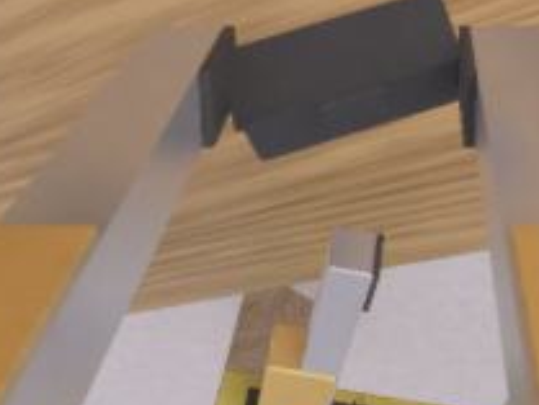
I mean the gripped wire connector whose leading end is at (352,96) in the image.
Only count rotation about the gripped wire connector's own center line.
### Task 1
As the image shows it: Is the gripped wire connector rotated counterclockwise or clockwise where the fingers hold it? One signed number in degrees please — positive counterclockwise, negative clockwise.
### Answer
16.7
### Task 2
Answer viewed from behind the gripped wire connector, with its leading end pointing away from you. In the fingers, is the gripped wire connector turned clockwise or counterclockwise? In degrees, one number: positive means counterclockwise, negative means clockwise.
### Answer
16.7
